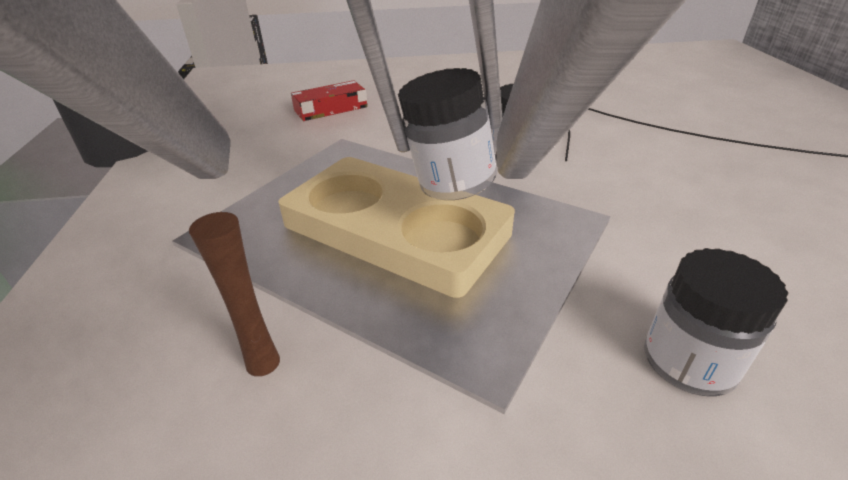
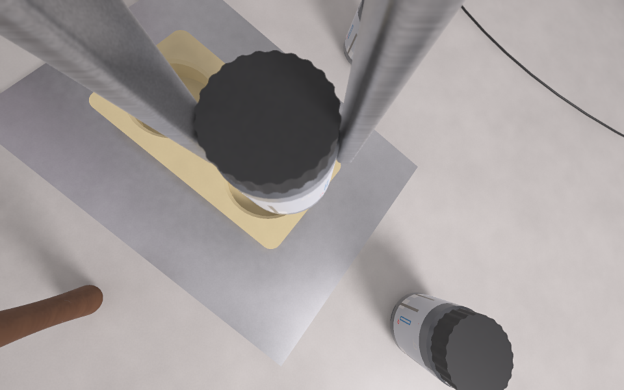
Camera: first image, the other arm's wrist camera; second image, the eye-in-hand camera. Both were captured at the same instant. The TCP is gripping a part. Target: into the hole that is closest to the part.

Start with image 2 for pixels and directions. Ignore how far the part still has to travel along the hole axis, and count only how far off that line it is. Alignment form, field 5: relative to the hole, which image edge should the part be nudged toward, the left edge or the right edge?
Left edge

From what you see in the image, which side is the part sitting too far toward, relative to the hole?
The right

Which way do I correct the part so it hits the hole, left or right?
left

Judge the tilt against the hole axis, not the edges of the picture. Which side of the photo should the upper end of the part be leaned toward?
The right.

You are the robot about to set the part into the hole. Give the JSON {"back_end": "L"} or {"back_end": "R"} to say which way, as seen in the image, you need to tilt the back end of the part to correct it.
{"back_end": "R"}

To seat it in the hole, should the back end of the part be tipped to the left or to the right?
right

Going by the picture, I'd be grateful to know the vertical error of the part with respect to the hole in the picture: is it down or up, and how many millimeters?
Down, 6.8 mm

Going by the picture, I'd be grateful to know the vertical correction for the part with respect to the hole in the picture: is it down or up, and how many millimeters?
Up, 6.8 mm
